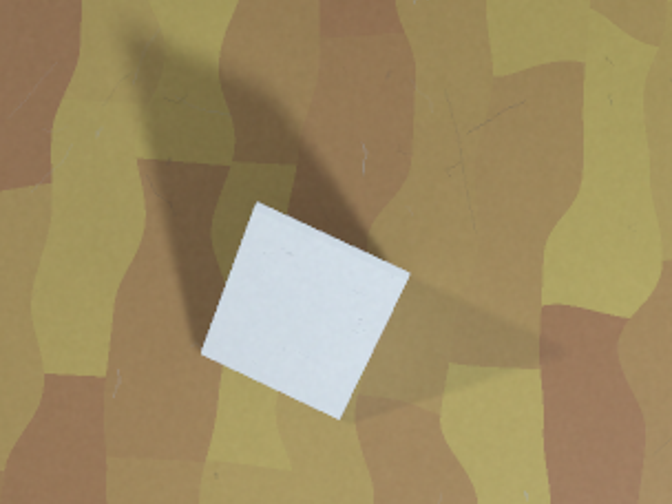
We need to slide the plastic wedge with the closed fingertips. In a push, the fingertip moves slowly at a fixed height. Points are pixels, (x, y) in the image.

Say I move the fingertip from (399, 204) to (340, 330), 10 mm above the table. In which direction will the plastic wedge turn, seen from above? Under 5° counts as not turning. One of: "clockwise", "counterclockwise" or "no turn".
clockwise
